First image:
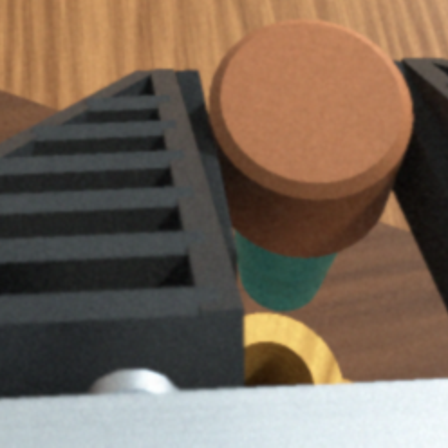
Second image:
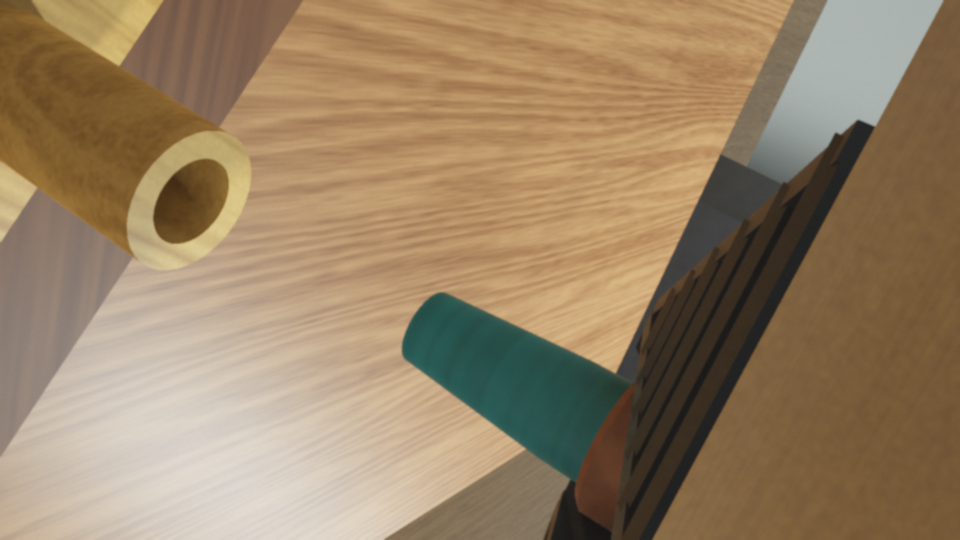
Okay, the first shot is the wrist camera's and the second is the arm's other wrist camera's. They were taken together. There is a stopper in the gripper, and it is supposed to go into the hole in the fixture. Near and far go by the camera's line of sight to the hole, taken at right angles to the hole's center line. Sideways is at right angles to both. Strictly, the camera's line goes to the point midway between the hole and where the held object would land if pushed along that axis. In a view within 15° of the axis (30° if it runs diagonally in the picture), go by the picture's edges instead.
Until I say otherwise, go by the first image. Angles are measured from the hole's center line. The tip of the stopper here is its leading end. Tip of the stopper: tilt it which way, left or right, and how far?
2° to the left
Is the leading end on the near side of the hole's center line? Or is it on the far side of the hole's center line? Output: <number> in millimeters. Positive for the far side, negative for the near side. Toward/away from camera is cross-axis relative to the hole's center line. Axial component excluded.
1.9
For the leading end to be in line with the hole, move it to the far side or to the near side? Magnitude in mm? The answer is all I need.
1.9 mm to the near side
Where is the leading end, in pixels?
(280, 270)
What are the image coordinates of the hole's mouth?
(269, 387)
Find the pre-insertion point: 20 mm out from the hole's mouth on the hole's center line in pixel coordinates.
(284, 342)
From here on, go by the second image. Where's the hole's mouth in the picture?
(192, 201)
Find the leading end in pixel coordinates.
(426, 326)
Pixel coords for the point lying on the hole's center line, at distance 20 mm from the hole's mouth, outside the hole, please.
(302, 274)
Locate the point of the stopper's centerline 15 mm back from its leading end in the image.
(531, 388)
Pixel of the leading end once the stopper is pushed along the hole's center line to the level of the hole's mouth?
(213, 188)
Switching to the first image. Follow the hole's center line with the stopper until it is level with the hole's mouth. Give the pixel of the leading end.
(253, 365)
